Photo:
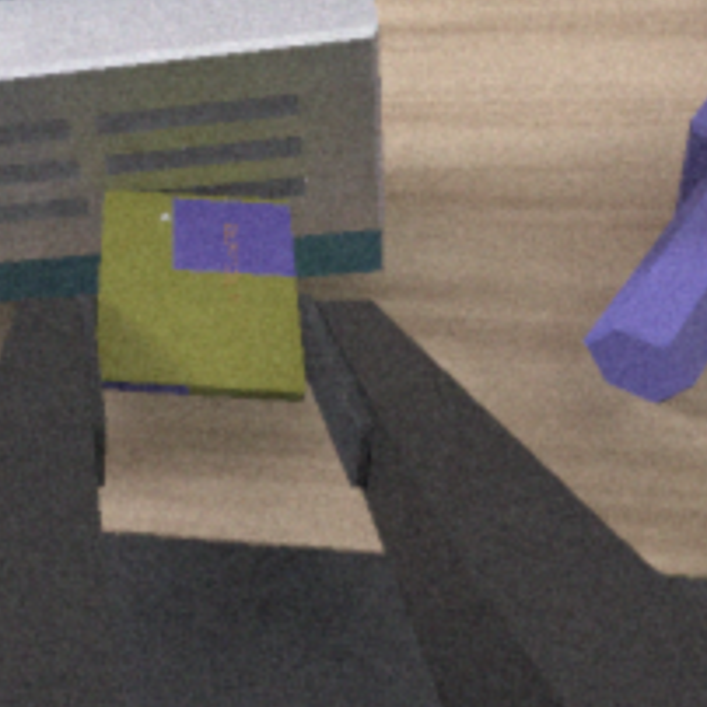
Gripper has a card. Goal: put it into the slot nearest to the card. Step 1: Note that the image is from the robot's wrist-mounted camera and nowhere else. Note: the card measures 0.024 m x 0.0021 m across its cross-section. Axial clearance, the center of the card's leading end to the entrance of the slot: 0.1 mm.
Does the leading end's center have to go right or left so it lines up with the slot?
Right

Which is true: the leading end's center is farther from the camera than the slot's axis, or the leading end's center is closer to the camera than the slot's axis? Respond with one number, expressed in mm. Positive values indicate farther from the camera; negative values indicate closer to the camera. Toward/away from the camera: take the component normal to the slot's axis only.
0.8

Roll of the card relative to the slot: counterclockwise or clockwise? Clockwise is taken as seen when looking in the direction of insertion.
Clockwise

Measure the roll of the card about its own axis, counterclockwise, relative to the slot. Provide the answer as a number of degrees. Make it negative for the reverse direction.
-12

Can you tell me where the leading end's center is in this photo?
[195, 199]

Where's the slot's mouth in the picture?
[208, 194]

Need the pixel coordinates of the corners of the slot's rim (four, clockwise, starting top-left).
[111, 194], [305, 175], [306, 194], [115, 212]

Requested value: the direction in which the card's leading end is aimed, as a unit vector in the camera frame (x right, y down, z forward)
[0.08, -0.68, 0.73]

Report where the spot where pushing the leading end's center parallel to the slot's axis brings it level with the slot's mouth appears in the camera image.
[195, 199]

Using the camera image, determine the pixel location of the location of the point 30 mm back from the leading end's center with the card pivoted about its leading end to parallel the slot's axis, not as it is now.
[198, 377]

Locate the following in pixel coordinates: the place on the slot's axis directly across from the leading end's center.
[208, 195]
